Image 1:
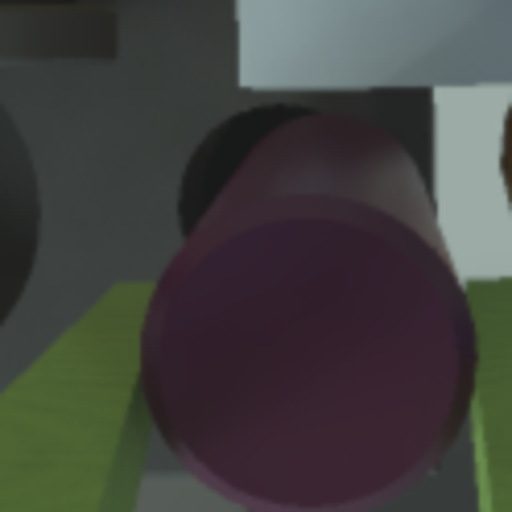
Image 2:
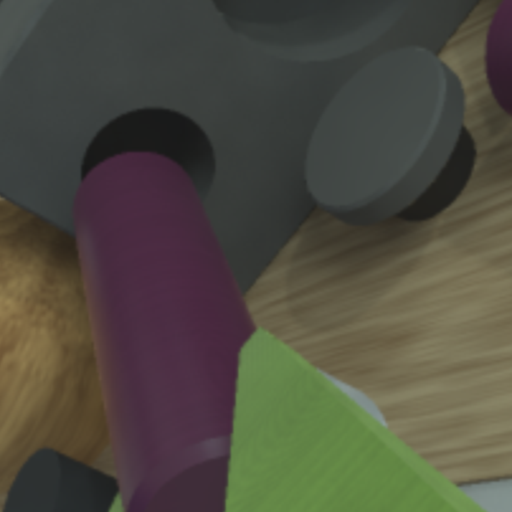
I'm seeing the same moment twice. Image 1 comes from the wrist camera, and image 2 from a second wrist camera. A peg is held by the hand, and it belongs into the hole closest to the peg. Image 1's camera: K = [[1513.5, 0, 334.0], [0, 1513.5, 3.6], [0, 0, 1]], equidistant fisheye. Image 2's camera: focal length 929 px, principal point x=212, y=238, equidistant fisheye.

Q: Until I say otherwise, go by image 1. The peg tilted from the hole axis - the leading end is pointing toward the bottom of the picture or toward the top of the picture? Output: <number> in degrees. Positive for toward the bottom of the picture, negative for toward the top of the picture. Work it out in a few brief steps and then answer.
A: Leading end at x=329, y=208
50 mm back along its center line: x=322, y=258
If it were straight, that would be at x=314, y=246
The difference has a component of 12.1 px toward the bottom of the picture
At about 7.48 px/mm, that's 12.1 / 7.48 = 1.6 mm
Its back end leans asin(1.6 / 50) = 2° that way, so its leading end points toward the top of the picture
Answer: -2
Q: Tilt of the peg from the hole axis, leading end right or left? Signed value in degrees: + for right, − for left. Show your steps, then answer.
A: Leading end at x=329, y=208
50 mm back along its center line: x=322, y=258
If it were straight, that would be at x=314, y=246
The difference has a component of 7.8 px right
At about 7.57 px/mm, that's 7.8 / 7.57 = 1.0 mm
Its back end leans asin(1.0 / 50) = 1° that way, so its leading end points left
Answer: -1
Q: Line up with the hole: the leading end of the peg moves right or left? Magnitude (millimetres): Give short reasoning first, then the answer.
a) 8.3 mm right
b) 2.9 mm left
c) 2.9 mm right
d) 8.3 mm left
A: Leading end at x=329, y=208, hole at x=281, y=208
Gap along the axis ≈ 5.4 mm
Pushed straight in, it lands at x=330, y=205
Its miss has a component of 49.0 px right
Scale that way ≈ 5.93 px/mm
Offset = 49.0 / 5.93 = 8.3 mm
Answer: d
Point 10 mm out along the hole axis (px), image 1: x=277, y=214
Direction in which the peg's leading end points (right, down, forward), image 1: [0.01, 0.00, 1.00]
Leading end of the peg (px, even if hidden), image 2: x=134, y=206
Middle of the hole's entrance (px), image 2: x=148, y=171
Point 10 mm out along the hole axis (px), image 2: x=156, y=188
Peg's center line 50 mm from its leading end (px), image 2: x=165, y=312
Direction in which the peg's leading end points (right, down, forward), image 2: [-0.20, -0.47, 0.86]
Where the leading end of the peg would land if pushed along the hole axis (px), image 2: x=131, y=197
